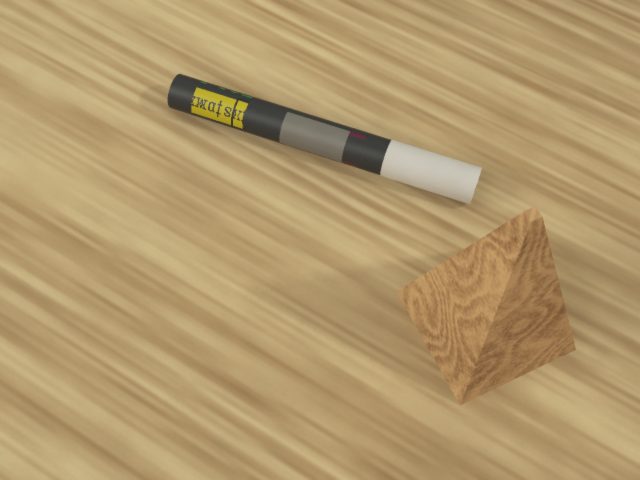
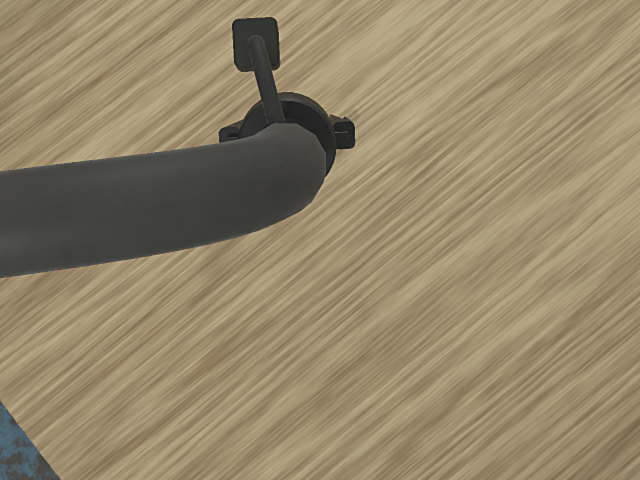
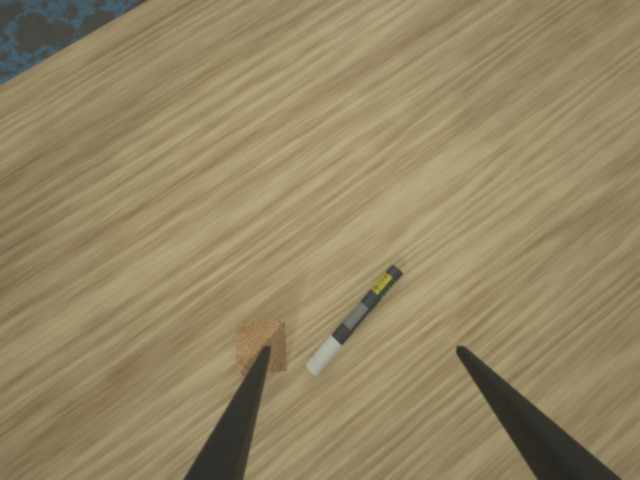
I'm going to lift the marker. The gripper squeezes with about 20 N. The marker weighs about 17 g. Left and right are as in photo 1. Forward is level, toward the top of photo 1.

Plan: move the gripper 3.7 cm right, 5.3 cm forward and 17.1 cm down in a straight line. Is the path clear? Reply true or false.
true
